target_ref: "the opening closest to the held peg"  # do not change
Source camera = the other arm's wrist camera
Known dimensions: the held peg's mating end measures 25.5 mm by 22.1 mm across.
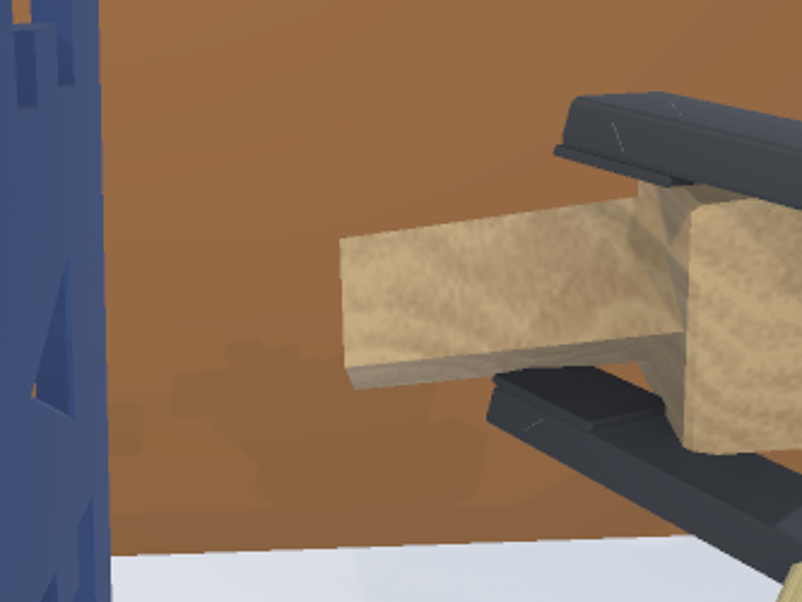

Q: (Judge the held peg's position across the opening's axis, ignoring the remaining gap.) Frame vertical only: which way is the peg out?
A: Toward the top
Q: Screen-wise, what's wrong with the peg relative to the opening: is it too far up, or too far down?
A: It's too far up on the screen.
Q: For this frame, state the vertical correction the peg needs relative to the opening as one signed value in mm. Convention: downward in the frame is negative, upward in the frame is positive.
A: -6 mm
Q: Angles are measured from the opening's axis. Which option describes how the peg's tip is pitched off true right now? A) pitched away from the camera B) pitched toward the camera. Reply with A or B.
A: A
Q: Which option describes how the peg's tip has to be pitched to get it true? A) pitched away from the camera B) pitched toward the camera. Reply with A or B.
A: B
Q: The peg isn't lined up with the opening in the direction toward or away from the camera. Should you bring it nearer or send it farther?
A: Nearer
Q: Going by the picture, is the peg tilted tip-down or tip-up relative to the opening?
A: tip-down
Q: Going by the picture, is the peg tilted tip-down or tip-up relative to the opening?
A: tip-down
